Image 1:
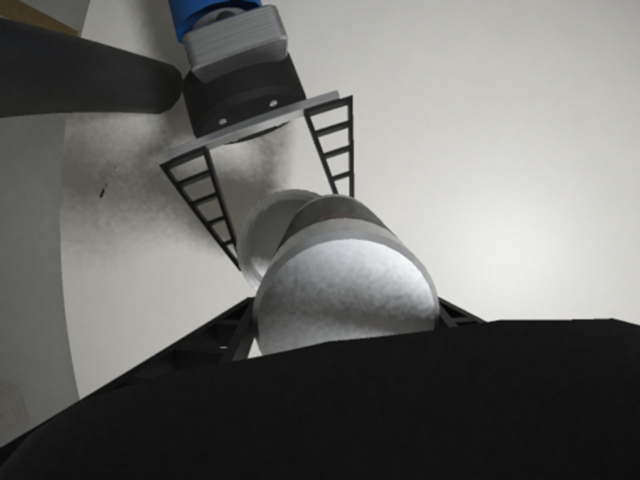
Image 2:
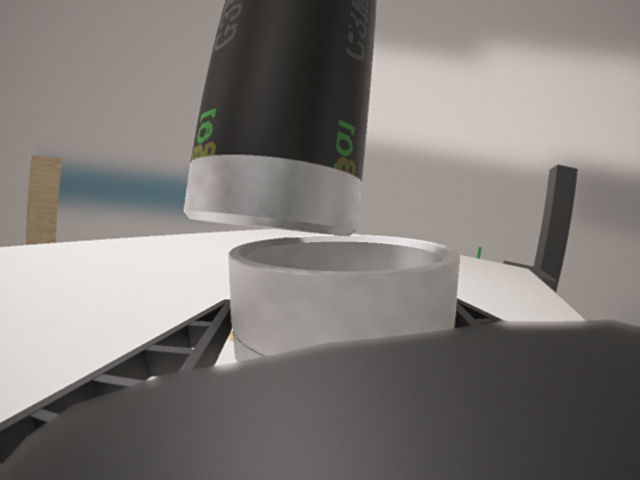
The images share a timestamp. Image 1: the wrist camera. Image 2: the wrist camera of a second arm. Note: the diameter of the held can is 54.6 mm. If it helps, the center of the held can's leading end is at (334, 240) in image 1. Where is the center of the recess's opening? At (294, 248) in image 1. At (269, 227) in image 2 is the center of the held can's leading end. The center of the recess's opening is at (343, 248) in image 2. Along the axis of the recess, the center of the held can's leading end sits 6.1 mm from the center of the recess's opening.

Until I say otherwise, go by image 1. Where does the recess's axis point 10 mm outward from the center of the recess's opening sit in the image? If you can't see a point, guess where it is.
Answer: (294, 249)
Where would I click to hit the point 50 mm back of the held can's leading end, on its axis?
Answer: (338, 265)
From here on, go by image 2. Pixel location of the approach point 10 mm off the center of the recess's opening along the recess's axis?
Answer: (344, 215)
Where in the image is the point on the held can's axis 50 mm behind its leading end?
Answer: (289, 80)
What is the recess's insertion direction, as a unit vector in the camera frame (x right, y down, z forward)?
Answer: [0.00, 0.99, 0.13]
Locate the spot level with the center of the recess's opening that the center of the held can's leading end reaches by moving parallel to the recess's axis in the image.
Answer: (270, 246)
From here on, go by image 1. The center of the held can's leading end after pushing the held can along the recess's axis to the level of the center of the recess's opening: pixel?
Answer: (333, 240)
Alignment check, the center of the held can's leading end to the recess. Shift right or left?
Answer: left
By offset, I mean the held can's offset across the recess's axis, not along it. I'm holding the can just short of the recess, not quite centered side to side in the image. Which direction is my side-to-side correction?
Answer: Leftward.
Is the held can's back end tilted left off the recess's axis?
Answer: yes
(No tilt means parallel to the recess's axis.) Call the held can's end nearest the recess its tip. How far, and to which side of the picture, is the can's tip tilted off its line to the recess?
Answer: 4° to the right
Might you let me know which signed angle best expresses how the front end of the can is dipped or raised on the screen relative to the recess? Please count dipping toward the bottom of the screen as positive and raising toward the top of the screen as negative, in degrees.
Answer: -9°
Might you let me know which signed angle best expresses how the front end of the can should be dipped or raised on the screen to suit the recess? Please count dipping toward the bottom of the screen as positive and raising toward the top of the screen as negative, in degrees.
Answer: +9°
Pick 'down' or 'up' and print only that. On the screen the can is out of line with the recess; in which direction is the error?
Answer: up
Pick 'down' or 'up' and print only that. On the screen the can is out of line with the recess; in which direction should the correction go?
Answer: down
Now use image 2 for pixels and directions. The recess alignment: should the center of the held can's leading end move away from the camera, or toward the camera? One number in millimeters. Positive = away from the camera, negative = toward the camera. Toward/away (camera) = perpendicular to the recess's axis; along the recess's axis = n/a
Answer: -4.1
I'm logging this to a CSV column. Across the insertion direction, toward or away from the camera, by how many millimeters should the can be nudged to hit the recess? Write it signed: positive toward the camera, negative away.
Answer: 4.1
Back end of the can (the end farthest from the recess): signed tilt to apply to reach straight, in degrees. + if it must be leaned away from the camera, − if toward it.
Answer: -7°
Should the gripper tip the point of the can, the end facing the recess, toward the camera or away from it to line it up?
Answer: Away from it
